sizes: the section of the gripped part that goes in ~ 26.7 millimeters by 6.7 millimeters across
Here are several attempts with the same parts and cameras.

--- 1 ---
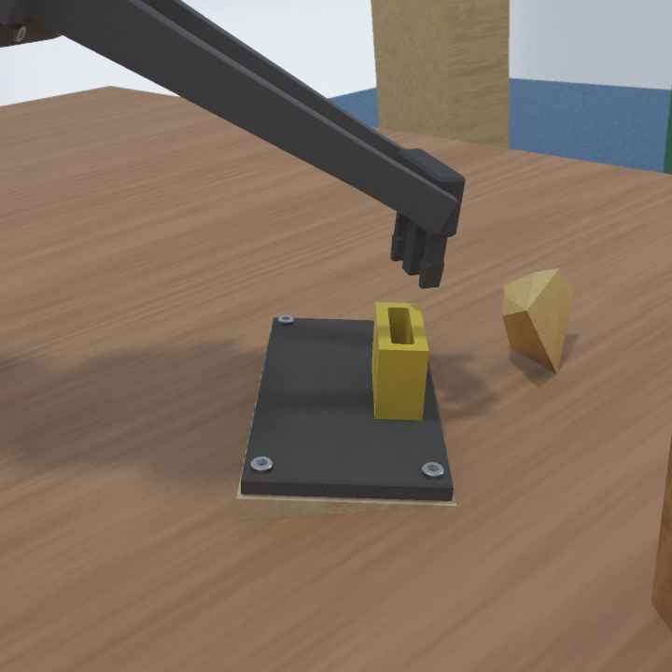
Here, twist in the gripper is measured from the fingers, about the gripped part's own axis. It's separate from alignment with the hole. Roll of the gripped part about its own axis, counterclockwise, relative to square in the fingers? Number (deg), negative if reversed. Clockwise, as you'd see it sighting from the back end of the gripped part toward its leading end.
+23

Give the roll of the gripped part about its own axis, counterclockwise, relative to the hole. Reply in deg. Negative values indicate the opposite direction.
+23

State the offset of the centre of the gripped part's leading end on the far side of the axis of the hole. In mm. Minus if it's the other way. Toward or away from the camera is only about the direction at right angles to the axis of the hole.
+15.7

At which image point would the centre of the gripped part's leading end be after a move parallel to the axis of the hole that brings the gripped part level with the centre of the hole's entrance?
[411, 306]

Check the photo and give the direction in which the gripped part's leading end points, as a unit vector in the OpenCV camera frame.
[-0.09, 0.86, 0.50]

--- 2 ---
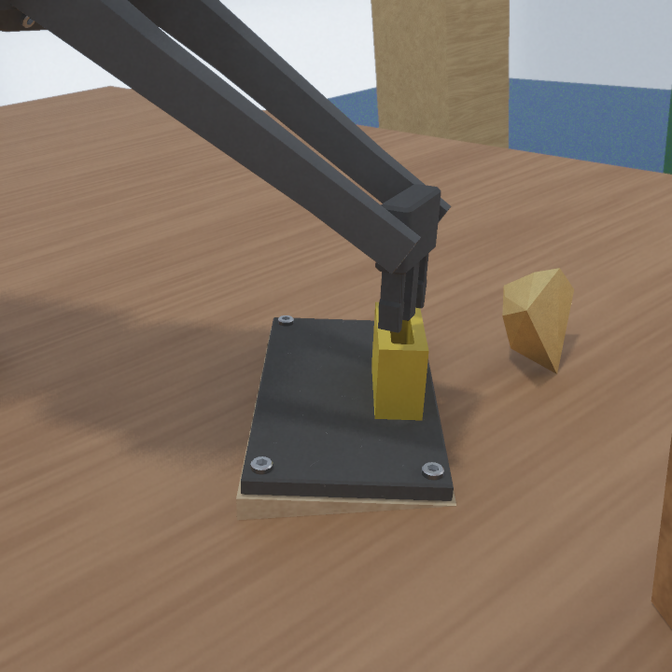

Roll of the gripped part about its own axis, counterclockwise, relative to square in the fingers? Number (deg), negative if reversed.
-4

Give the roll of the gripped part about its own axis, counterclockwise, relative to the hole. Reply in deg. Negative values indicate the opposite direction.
-23

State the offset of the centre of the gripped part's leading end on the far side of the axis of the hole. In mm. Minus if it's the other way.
-12.4

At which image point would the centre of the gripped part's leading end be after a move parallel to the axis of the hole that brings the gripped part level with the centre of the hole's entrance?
[399, 342]

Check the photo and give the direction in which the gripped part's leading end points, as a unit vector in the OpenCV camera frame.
[-0.04, 0.91, 0.41]

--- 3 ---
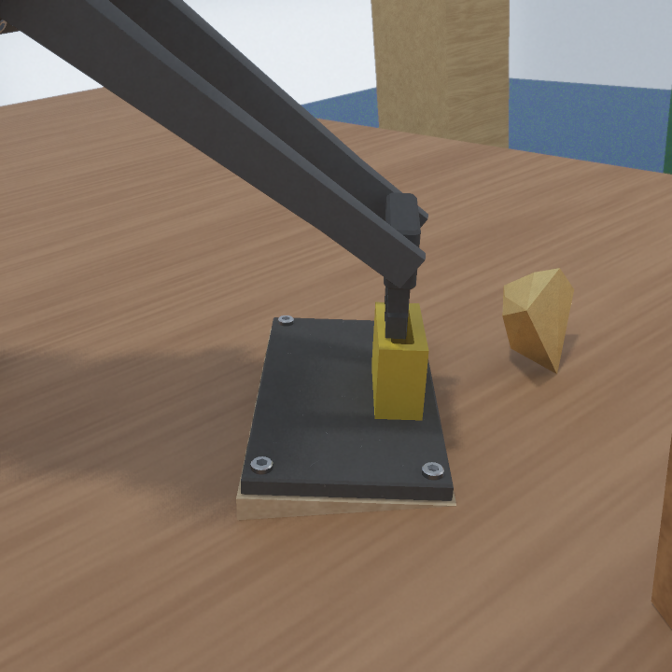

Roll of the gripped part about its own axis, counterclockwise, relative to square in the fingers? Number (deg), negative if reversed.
+5

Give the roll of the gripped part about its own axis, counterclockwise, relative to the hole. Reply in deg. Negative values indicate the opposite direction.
-2

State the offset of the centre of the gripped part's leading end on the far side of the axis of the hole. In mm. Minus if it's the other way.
+0.6

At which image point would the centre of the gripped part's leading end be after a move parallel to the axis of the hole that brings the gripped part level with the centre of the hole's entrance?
[394, 323]

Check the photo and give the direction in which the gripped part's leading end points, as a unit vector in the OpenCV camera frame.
[-0.03, 0.85, 0.53]
